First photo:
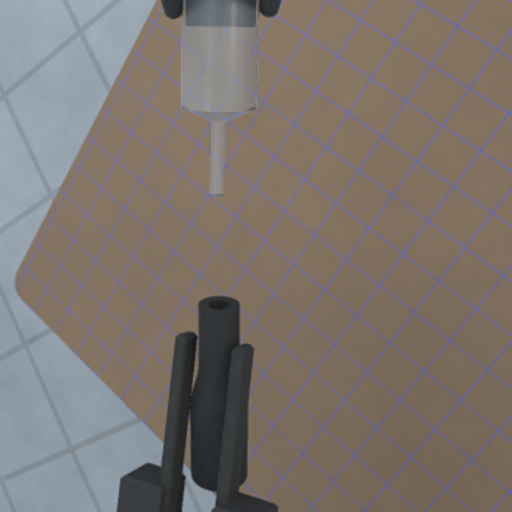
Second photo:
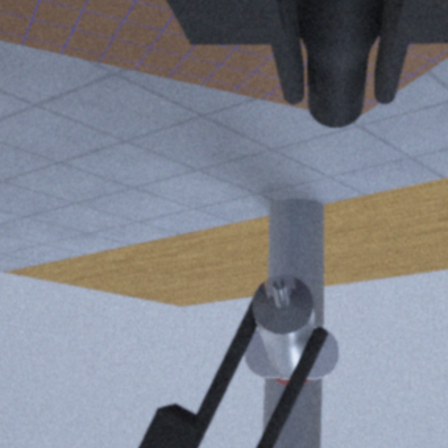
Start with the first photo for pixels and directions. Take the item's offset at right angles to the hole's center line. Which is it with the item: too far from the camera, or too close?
Too close to the camera, 31.3 mm.
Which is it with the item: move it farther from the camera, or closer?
Move it farther from the camera, 31.3 mm.
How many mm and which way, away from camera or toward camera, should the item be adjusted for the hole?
31.3 mm away from the camera.
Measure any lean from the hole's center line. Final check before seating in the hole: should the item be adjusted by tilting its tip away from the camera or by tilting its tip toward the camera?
It should be adjusted by tilting its tip 3° away from the camera.
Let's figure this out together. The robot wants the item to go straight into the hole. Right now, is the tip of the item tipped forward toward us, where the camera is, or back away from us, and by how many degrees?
Forward toward us, 3 degrees.
